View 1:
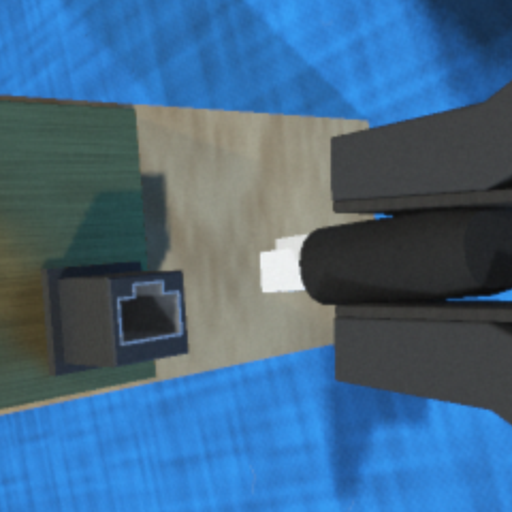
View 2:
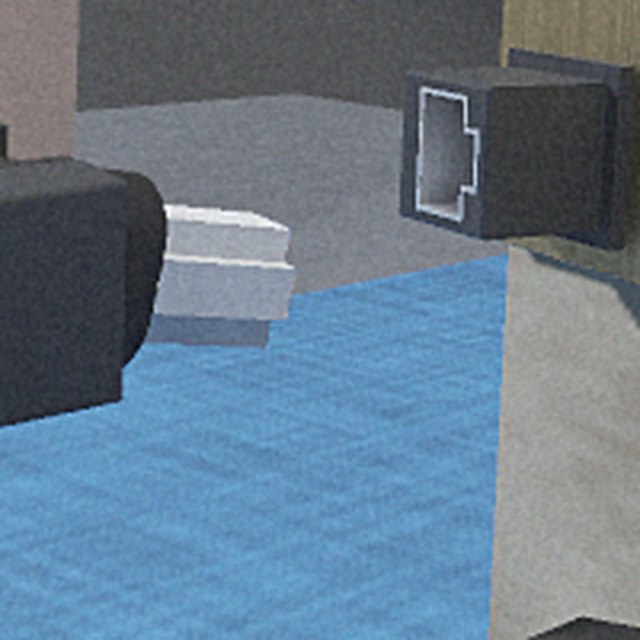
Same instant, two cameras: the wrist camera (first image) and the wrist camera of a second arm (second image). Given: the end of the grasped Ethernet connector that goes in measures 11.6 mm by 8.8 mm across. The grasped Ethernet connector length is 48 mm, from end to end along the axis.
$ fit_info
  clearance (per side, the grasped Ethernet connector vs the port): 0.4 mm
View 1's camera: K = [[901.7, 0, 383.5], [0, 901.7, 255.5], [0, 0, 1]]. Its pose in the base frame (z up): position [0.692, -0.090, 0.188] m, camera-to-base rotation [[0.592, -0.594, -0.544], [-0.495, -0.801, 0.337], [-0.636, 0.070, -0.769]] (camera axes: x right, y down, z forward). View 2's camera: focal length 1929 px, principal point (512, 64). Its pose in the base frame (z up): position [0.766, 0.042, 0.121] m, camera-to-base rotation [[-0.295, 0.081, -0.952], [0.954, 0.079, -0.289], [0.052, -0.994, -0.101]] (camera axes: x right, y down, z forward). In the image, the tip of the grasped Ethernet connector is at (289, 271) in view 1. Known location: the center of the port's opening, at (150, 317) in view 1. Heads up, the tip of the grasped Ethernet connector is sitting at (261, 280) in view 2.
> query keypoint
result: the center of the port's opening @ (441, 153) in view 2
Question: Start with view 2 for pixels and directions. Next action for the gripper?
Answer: Swing the grasped Ethernet connector's tail end 8° down in the image and 5° away from the camera, pivoting on its tip. Roll it 3° counterclockwise, as seen from its tail end. Shift the grasped Ethernet connector 11.2 mm up in the image and 4.5 mm away from the camera. Then slide it straight in.

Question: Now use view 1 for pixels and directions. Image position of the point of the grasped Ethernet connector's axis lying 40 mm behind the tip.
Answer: (458, 253)

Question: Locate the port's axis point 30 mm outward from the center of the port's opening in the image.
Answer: (265, 319)

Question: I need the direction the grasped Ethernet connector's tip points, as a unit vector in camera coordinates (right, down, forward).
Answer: [-0.65, 0.07, 0.75]

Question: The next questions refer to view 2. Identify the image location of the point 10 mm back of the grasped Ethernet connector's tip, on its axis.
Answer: (173, 274)

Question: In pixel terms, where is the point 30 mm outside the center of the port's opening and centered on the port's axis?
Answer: (191, 169)

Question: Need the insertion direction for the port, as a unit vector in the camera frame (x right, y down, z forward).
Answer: [0.79, -0.02, 0.62]

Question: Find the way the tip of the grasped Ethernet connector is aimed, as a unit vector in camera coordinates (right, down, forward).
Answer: [0.73, 0.13, 0.67]

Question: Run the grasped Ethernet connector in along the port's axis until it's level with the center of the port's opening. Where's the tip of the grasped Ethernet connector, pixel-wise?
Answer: (475, 257)

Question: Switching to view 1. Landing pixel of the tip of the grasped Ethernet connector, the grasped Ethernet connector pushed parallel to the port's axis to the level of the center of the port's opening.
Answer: (192, 274)

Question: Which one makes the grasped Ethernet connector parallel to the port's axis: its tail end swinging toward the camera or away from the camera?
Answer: away

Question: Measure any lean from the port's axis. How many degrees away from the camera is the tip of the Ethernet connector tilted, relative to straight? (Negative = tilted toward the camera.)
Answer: 9°

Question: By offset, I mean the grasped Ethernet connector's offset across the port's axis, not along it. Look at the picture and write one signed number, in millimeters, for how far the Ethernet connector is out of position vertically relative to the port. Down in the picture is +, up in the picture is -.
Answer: -7.8 mm

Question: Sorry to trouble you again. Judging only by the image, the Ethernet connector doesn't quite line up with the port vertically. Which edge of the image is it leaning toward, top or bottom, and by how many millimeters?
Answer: Top, 7.8 mm

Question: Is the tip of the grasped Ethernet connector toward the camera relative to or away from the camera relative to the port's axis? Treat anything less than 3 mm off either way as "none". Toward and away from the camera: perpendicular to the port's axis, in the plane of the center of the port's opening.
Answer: away

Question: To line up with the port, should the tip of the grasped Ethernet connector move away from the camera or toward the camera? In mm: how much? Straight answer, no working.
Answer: toward, 9.3 mm
